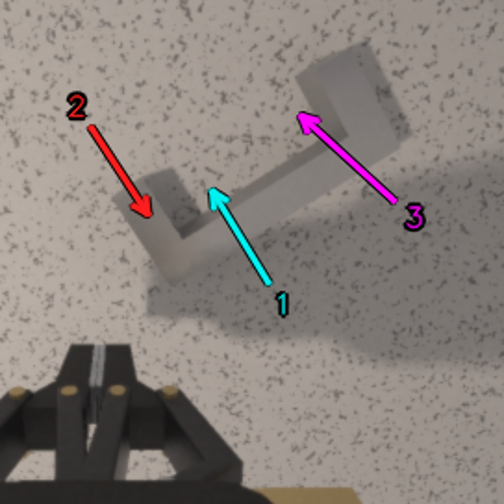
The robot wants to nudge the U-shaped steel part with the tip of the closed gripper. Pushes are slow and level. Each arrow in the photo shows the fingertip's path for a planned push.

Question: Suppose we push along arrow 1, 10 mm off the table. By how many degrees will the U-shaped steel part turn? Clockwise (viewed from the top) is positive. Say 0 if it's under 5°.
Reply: 29

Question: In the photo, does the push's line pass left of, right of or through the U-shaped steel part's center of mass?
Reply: Left of it

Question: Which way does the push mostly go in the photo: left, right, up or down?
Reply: up

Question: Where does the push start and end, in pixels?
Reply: From (268, 282) to (212, 191)
